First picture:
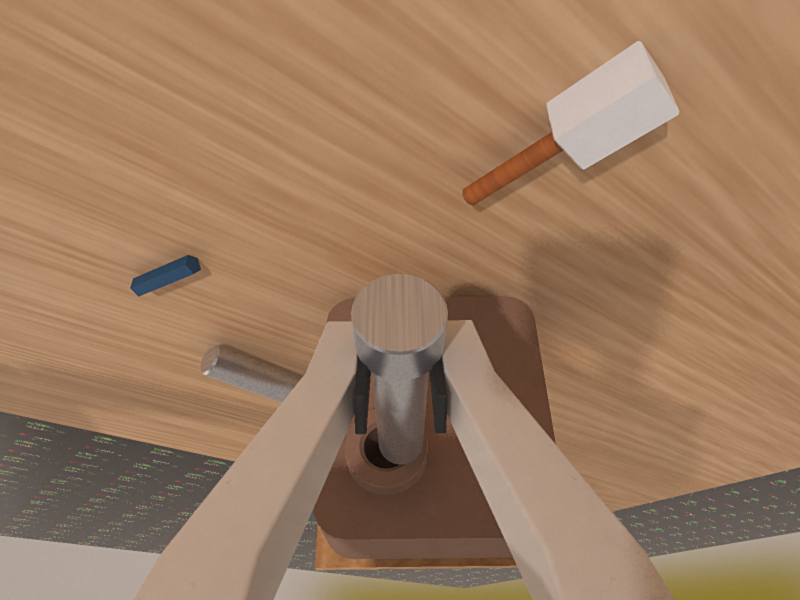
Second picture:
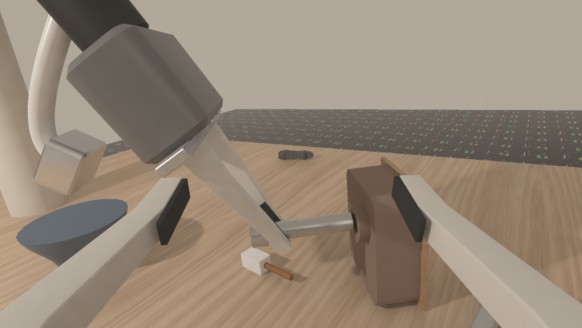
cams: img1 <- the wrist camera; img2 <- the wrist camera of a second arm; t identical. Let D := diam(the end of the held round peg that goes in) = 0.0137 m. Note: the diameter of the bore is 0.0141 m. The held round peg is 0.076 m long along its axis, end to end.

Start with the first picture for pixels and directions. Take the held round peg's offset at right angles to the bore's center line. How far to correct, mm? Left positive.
4.6 mm

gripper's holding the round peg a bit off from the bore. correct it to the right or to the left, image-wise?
to the left
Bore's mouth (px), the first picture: [386, 444]
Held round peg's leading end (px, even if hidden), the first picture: [400, 443]
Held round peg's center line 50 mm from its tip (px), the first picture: [400, 369]
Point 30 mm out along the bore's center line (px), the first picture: [383, 405]
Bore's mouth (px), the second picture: [354, 223]
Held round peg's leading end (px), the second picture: [352, 221]
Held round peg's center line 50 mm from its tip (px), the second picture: [285, 230]
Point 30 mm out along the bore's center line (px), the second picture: [314, 229]
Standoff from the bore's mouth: 0.5 mm
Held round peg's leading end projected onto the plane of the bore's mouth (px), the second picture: [352, 221]
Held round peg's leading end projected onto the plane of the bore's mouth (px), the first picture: [400, 444]

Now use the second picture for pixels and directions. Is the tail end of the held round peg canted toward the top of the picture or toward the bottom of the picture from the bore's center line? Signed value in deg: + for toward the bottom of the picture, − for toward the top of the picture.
0.0

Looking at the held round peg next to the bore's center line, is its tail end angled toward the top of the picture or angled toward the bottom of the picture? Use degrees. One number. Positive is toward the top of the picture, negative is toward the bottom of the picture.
0.0
